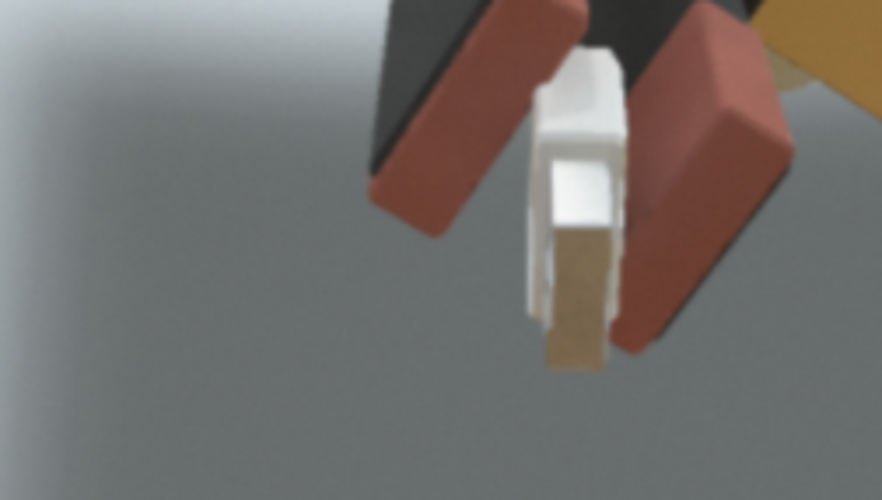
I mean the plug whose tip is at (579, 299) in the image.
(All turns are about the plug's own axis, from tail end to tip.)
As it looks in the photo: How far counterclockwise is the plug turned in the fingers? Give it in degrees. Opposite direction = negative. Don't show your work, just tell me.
31.7
